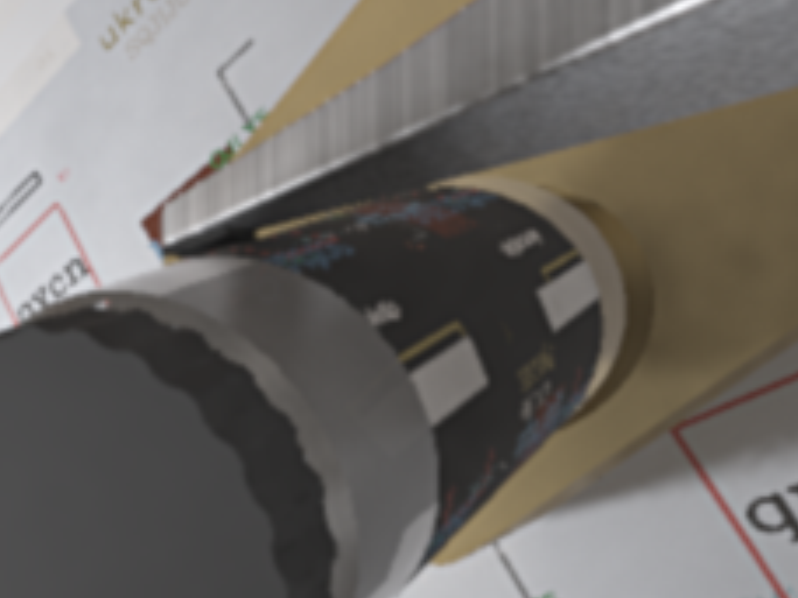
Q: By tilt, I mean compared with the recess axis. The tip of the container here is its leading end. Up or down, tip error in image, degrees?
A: Up 11.9°
